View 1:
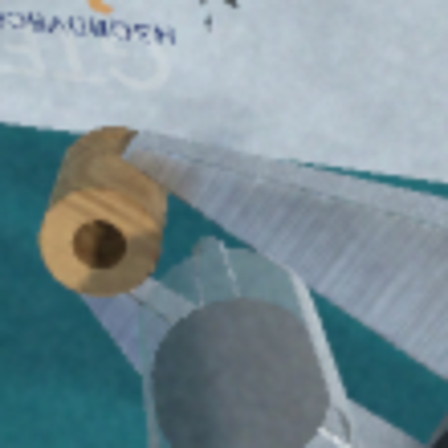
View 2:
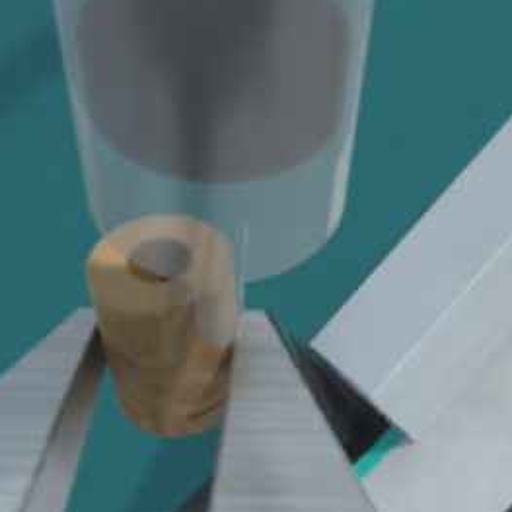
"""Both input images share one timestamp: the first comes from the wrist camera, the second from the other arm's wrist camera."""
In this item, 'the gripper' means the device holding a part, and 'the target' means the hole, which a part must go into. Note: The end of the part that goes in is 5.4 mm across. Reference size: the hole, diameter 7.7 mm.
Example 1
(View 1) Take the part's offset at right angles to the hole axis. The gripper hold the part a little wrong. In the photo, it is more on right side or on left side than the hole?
Right side
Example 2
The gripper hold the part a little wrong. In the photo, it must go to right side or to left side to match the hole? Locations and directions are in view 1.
Left side
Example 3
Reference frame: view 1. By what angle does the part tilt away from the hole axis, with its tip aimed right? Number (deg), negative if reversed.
-7.4
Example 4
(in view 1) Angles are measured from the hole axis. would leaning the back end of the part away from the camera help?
yes
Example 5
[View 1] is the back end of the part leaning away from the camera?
no
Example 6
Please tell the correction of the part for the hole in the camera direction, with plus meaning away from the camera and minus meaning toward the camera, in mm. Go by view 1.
+2.8 mm
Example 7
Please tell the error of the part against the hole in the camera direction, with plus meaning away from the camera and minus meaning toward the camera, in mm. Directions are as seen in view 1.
-2.8 mm
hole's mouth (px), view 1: [99, 245]
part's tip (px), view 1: [209, 251]
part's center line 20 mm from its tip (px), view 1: [225, 323]
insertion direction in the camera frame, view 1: [0.02, -0.47, 0.88]
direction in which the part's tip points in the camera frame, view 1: [-0.12, -0.46, 0.88]
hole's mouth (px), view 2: [159, 259]
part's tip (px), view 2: [219, 329]
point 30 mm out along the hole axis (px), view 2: [120, 25]
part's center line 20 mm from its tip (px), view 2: [218, 196]
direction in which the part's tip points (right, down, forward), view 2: [-0.09, 0.62, 0.78]
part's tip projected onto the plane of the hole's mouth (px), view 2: [221, 343]
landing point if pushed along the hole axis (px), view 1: [209, 243]
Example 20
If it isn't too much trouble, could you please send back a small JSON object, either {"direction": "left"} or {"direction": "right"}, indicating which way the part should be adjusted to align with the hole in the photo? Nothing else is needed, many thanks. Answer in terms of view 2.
{"direction": "left"}
